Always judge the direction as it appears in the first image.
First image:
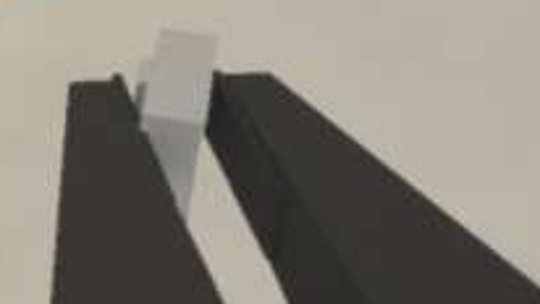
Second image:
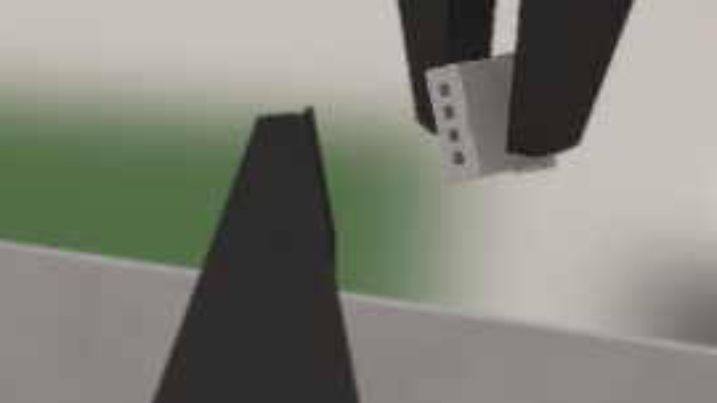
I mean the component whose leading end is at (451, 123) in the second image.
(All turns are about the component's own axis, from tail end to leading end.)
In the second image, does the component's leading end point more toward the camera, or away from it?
toward
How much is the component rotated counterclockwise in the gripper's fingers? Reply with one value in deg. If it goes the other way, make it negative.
-20.3
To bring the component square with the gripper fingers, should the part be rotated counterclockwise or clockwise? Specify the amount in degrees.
counterclockwise, 20.3°
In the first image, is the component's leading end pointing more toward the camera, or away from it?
away
